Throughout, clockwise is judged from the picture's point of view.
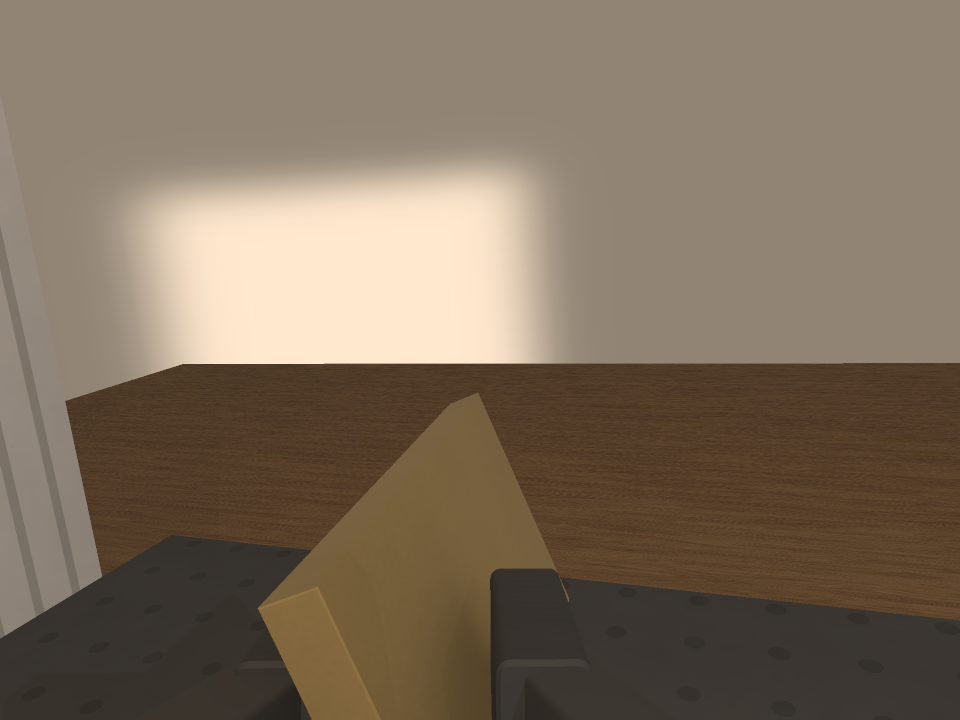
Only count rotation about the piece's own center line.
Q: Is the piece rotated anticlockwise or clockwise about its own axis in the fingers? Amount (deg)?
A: 24 degrees anticlockwise
